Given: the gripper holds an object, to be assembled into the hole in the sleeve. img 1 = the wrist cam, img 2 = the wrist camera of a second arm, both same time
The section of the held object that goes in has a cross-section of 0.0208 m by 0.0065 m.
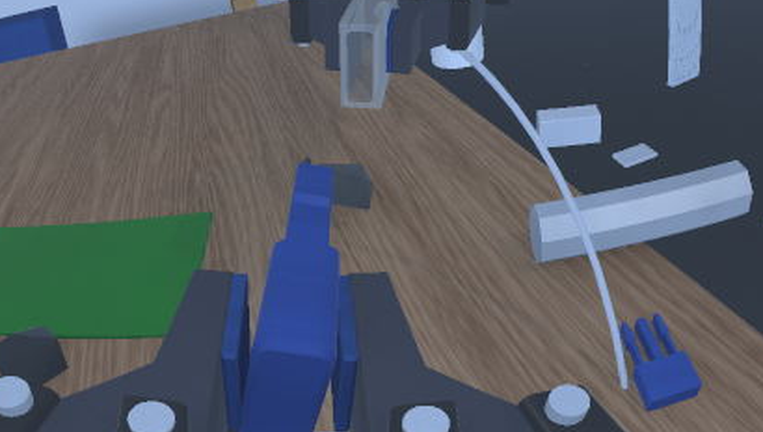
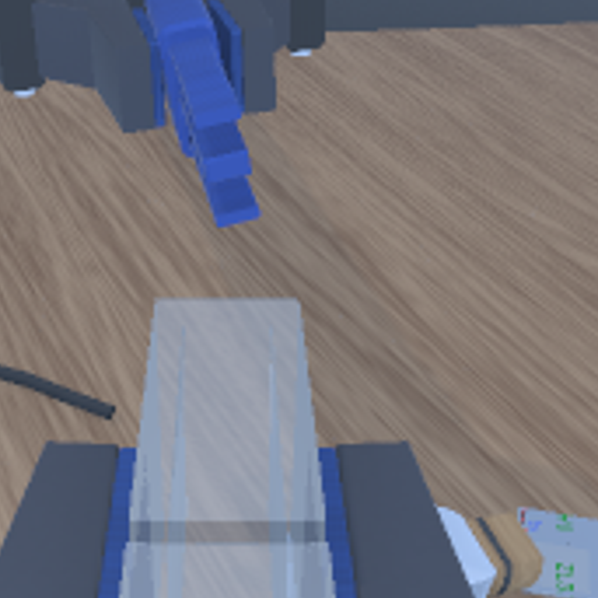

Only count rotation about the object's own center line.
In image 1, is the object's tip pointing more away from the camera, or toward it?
Away
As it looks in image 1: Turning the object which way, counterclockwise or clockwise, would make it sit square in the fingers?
Counterclockwise
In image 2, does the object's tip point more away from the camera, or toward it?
Toward
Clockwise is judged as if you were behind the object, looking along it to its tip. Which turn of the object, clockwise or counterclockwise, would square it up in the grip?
Counterclockwise
